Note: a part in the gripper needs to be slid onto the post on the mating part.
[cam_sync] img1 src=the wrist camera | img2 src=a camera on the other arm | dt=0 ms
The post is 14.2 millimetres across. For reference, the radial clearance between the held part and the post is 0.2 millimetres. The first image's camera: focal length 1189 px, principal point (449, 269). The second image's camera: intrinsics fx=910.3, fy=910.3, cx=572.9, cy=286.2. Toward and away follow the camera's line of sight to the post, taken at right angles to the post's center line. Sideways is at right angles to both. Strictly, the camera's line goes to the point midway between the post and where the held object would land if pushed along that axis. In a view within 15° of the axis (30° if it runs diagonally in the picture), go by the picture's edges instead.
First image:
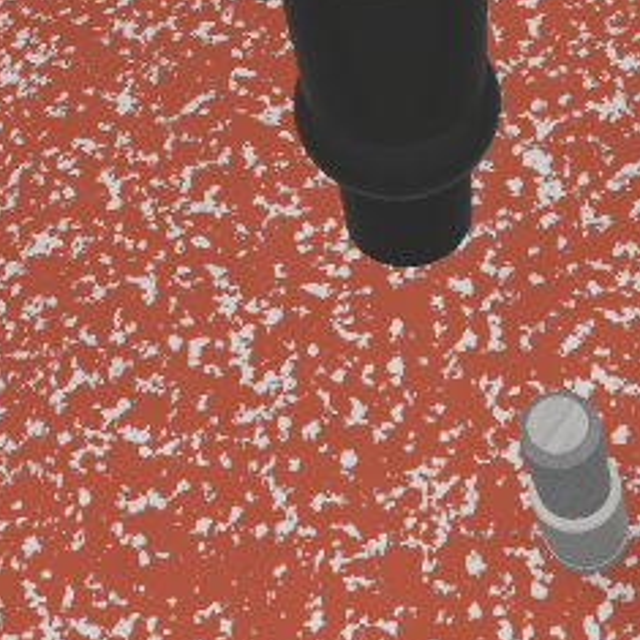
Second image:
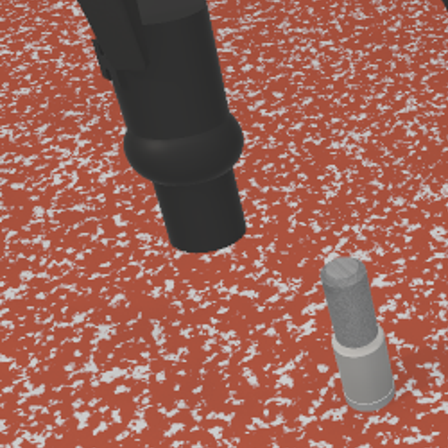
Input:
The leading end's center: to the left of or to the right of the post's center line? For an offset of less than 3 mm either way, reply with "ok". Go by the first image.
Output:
Left
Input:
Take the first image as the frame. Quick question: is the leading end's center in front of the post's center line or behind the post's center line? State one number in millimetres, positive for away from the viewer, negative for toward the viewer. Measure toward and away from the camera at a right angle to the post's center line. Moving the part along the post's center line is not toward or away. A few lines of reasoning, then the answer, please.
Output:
The first image: leading end at (408, 213), post at (557, 424)
The second image: leading end at (208, 233), post at (342, 267)
Let g be the gap along the axis, d the offset away from the first image's camera, and s the offset to the right in the first image
s ≈ -11.8 mm
In the first image it looks 38.6 mm out along the axis: 0.38 g + 0.92 d + 0.07 s = 38.6
In the second image it looks 16.8 mm out along the axis: 0.76 g + 0.13 d + 0.64 s = 16.8
Solving: g = 26.6 mm, d = 31.9 mm
Final answer: 31.9
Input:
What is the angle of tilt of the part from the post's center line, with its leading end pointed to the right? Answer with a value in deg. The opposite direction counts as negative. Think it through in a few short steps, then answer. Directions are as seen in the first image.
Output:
Leading end at (408, 213)
30 mm back along its center line: (396, 95)
If it were straight, that would be at (364, 101)
The difference has a component of 32.5 px to the right
At about 7.16 px/mm, that's 32.5 / 7.16 = 4.5 mm
Its rear end leans asin(4.5 / 30) = 9° that way, so its leading end points to the left
Final answer: -9
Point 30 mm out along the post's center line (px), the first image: (536, 347)
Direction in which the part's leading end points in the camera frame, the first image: [0.03, 0.51, 0.86]
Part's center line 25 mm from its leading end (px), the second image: (187, 153)
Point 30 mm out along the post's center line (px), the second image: (324, 191)
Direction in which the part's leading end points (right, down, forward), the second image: [-0.01, 0.82, 0.57]
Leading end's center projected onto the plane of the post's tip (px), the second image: (232, 301)
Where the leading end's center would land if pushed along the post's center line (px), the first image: (439, 291)
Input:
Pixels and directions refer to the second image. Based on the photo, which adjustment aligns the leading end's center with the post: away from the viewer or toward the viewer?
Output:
Away
